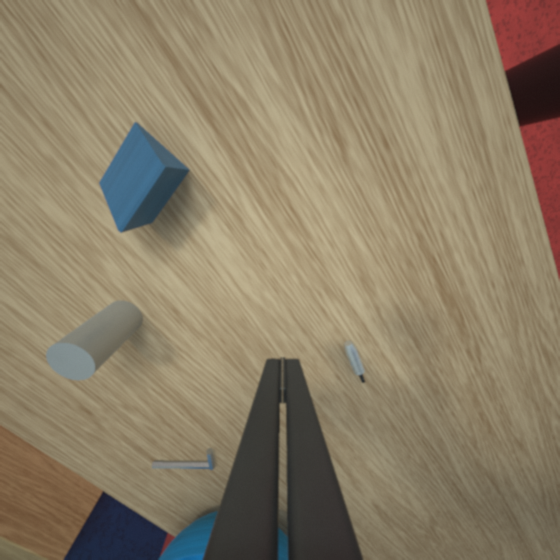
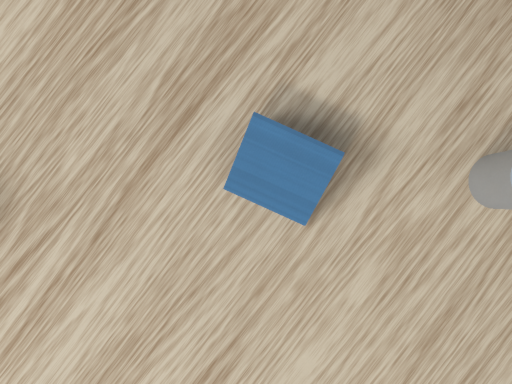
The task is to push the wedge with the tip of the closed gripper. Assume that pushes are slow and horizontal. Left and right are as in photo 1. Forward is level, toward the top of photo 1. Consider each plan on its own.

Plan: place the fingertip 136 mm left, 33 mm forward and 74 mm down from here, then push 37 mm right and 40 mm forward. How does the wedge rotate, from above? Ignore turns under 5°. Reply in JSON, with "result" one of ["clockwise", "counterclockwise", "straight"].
{"result": "clockwise"}

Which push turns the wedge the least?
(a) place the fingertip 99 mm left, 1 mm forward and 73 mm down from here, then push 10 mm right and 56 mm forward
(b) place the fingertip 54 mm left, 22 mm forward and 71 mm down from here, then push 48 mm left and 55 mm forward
(a)

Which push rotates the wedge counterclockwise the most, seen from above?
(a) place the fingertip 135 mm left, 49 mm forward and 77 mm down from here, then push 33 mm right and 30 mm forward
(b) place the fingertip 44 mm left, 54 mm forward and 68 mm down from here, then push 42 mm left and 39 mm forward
(b)
